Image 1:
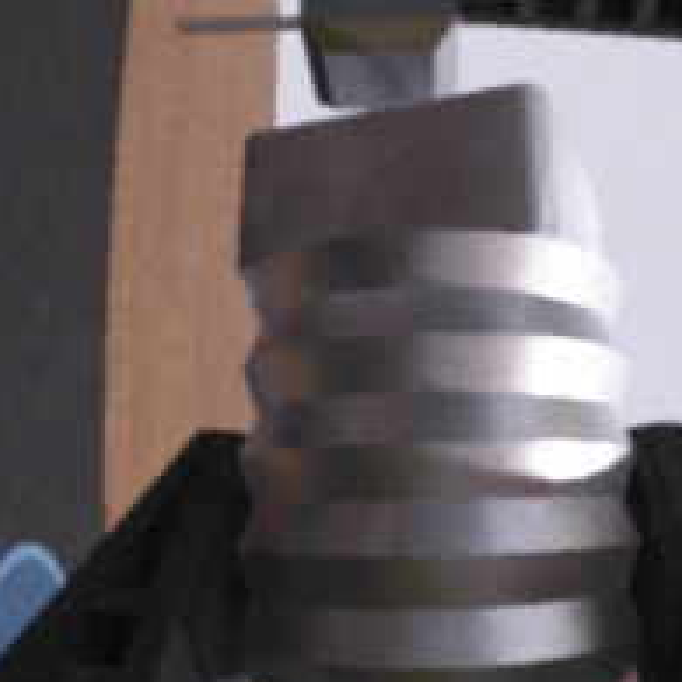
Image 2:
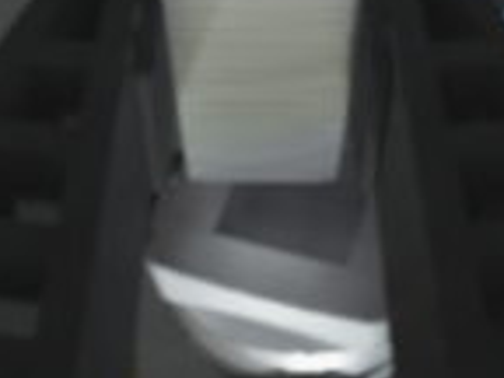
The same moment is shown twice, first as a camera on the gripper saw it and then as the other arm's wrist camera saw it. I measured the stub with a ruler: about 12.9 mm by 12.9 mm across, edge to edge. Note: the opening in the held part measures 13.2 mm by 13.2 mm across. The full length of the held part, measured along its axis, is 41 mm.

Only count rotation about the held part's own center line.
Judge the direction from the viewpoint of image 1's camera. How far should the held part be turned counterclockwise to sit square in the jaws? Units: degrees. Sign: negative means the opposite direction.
-18
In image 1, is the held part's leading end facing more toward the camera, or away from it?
away
